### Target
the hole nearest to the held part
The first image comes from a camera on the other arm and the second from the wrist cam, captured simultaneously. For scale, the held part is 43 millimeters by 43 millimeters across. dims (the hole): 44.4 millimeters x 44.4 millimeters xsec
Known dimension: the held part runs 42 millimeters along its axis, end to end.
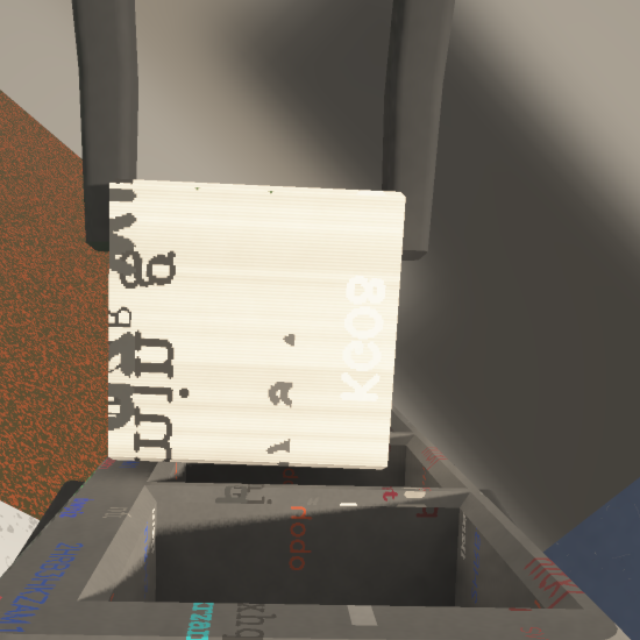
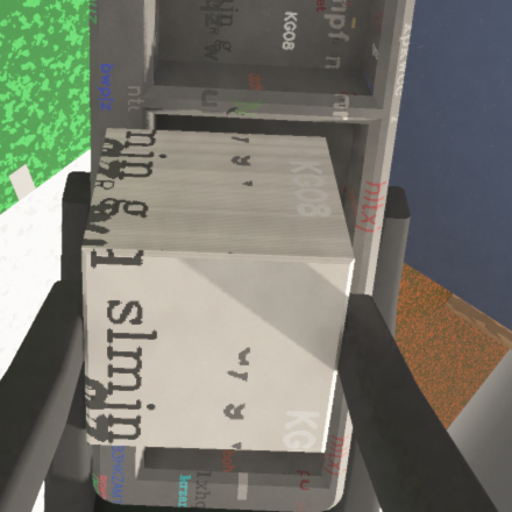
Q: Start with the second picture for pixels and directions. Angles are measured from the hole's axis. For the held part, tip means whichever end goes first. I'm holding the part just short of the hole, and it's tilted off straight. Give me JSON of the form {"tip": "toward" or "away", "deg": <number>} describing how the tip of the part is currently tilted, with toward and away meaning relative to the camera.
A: {"tip": "toward", "deg": 5}
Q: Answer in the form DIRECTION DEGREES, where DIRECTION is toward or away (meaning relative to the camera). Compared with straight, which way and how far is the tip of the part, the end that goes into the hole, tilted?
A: toward 5
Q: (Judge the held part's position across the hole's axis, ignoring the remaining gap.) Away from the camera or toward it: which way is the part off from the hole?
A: toward
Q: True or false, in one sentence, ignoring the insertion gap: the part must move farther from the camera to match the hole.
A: True, it must move farther from the camera.
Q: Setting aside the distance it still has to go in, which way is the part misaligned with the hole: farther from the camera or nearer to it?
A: Nearer
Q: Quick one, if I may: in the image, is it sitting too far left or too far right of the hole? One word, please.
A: left
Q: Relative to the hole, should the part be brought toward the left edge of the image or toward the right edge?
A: It should be brought toward the right edge.
